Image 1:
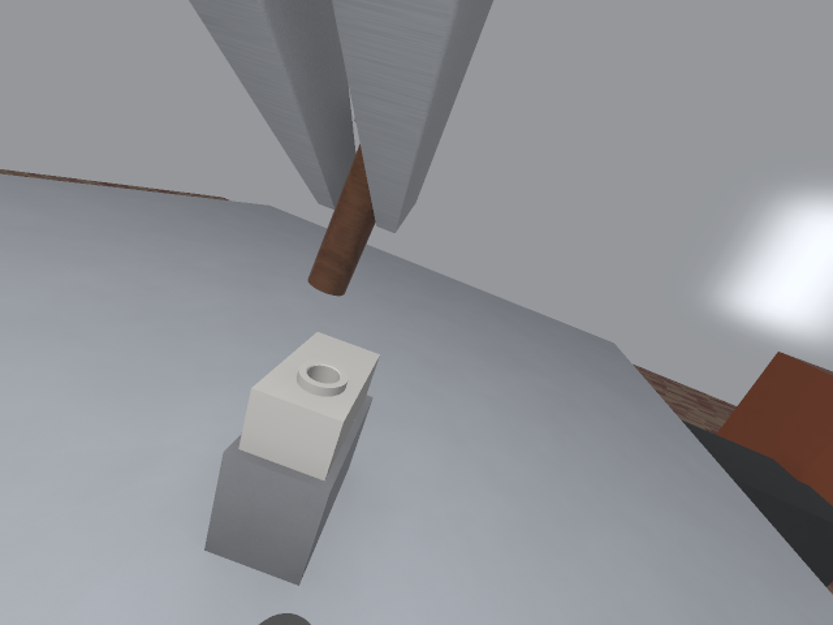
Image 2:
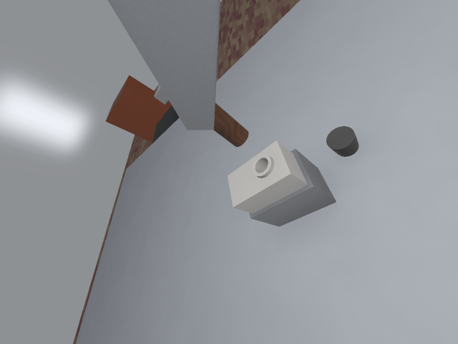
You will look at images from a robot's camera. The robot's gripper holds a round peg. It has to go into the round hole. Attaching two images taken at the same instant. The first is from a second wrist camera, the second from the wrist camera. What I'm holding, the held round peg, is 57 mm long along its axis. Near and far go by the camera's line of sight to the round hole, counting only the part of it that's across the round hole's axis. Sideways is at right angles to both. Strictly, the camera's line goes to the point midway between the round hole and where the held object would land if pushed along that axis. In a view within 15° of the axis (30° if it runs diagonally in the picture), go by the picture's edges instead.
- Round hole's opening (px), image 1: (324, 373)
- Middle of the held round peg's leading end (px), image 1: (326, 286)
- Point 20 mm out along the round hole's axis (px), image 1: (336, 331)
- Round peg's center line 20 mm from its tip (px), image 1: (348, 233)
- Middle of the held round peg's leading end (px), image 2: (241, 138)
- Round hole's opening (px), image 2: (261, 165)
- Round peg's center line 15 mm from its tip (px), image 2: (225, 125)
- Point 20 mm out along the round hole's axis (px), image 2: (245, 155)
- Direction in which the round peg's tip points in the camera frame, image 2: [0.71, 0.44, 0.55]
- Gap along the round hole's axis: 40.8 mm
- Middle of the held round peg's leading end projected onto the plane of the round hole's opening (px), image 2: (274, 161)
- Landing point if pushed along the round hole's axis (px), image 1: (300, 384)
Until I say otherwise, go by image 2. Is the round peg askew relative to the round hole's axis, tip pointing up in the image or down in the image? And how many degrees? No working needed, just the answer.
4 degrees down
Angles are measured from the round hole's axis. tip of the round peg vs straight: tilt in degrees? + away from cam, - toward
-6°
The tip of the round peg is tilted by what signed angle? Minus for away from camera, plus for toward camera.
+6°
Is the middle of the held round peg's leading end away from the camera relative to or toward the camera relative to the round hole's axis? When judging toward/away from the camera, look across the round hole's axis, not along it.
Toward
